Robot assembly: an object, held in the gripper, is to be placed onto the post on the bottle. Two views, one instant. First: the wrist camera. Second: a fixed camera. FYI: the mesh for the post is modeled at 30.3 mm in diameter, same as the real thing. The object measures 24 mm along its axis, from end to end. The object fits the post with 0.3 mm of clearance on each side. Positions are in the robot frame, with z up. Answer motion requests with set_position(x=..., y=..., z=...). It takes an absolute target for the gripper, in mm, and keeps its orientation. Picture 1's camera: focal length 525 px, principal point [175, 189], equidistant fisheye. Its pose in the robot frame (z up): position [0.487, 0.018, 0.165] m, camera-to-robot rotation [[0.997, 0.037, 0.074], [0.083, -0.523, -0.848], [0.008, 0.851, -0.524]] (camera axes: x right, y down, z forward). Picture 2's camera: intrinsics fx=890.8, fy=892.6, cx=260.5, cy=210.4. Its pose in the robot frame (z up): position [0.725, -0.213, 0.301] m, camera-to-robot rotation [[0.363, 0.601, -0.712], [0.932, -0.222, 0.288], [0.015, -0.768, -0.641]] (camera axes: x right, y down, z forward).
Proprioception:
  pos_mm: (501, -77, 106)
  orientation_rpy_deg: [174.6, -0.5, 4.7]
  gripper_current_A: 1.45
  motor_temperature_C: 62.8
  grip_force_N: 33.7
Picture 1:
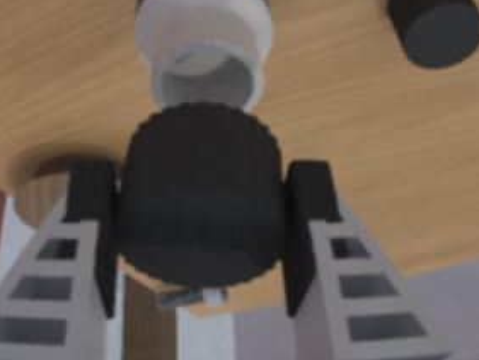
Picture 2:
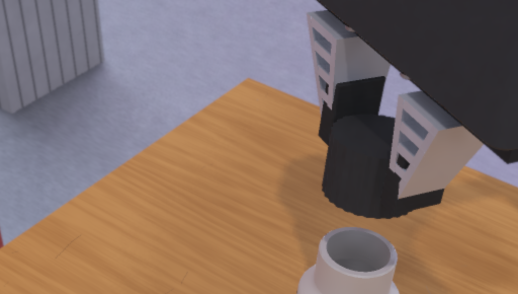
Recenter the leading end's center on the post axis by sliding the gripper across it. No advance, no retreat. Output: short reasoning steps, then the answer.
Now at (501, -77, 106)
Move by (2, -1, 0)
x: 501 + 2 = 503
y: -77 - 1 = -78
z: 106 + 0 = 106
Answer: set_position(x=503, y=-78, z=106)
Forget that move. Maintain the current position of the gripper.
set_position(x=501, y=-77, z=106)
